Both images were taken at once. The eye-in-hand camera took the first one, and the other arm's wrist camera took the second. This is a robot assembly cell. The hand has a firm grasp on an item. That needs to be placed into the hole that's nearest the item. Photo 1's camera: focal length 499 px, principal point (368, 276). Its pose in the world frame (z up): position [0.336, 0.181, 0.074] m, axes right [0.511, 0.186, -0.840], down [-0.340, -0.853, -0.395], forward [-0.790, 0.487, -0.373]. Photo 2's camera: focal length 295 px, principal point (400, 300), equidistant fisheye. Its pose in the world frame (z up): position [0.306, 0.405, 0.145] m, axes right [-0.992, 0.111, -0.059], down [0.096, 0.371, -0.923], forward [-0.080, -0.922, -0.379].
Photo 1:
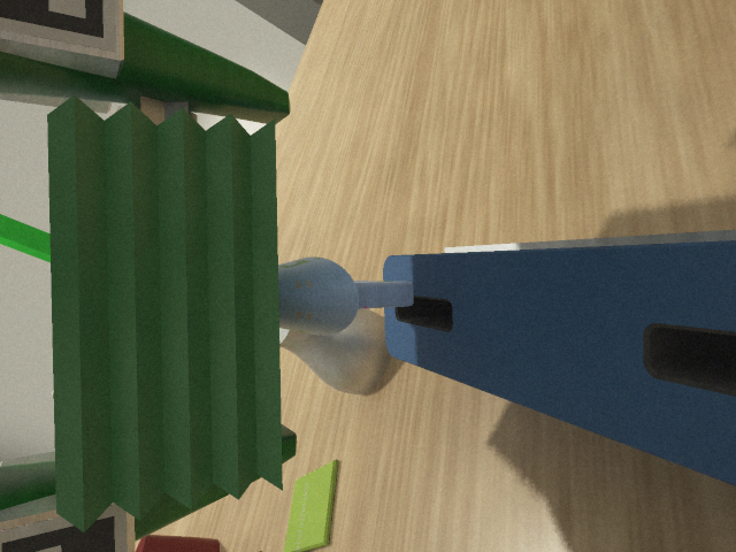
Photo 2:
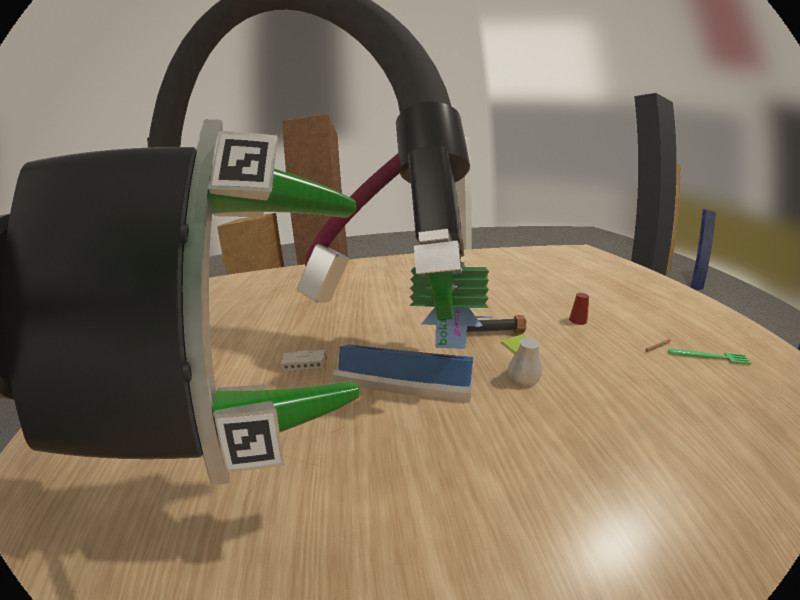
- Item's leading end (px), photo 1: (386, 292)
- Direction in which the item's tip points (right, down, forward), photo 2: [-0.03, 1.00, -0.03]
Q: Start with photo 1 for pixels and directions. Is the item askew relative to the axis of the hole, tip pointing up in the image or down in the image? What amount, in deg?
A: Down, 1°
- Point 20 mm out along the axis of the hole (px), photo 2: (450, 329)
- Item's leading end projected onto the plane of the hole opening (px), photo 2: (449, 357)
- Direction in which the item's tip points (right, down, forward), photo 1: [0.90, -0.02, 0.43]
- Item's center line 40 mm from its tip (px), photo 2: (452, 292)
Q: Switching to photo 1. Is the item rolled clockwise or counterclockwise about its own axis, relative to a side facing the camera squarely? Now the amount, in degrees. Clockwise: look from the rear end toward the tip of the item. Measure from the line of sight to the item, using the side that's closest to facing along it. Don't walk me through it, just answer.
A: Clockwise, 3°
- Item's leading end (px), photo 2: (450, 348)
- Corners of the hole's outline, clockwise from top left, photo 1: (395, 295), (450, 302), (451, 330), (396, 318)
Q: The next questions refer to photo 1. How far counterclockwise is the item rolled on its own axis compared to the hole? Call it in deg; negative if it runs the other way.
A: 1
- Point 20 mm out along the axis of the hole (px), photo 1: (329, 319)
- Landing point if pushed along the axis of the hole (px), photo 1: (416, 290)
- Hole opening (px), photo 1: (420, 311)
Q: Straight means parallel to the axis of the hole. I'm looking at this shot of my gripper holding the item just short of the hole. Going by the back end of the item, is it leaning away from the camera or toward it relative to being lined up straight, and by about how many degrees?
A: Toward the camera, 2°
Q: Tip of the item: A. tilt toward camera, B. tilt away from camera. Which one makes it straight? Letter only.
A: A
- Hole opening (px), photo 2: (448, 356)
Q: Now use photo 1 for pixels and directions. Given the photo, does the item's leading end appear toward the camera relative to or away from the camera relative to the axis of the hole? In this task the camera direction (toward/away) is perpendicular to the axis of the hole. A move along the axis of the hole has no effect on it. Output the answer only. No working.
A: Away
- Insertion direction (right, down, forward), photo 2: [-0.07, 1.00, -0.04]
